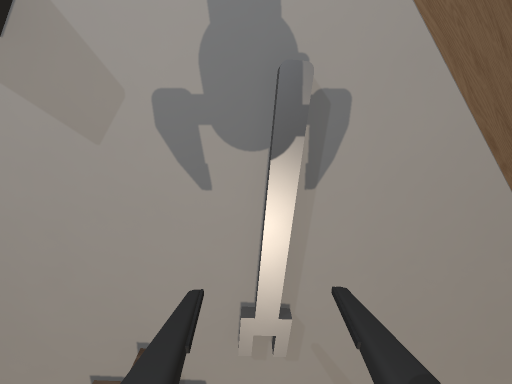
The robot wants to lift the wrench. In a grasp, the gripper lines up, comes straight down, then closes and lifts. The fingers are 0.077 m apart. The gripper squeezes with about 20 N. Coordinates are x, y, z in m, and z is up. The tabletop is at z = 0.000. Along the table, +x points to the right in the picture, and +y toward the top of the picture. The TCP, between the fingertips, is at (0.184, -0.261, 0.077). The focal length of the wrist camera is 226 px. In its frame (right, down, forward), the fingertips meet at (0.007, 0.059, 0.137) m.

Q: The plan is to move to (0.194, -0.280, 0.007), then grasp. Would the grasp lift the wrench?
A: Yes

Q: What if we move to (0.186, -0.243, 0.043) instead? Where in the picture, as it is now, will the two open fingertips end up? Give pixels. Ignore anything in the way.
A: (213, 234) and (319, 232)

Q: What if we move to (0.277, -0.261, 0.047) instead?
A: (338, 258) and (440, 256)

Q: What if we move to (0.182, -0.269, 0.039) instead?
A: (211, 262) and (310, 260)

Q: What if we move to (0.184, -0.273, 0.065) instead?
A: (208, 291) and (323, 288)

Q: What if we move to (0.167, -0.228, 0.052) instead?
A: (180, 222) and (297, 221)

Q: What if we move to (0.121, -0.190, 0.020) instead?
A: (123, 155) and (230, 155)

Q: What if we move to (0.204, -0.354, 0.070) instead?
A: (240, 379) and (339, 376)

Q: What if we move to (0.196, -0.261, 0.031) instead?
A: (230, 247) and (326, 245)
